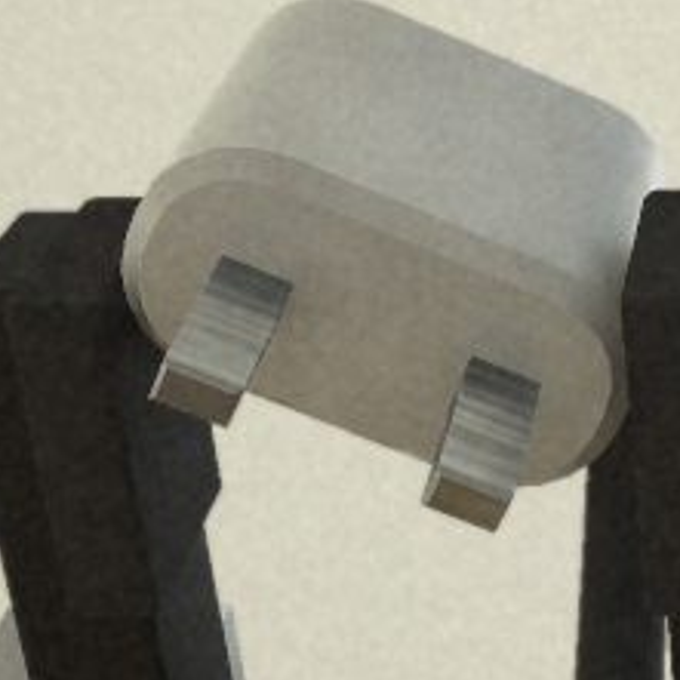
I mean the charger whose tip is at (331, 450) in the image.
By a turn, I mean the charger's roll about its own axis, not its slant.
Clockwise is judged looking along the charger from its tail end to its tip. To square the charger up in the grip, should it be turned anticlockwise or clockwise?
clockwise

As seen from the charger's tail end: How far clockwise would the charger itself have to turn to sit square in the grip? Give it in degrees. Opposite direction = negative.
27

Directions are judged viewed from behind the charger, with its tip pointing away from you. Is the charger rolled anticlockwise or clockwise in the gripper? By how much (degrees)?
27° anticlockwise

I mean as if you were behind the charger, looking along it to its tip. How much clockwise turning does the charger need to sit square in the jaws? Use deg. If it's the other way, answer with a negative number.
27
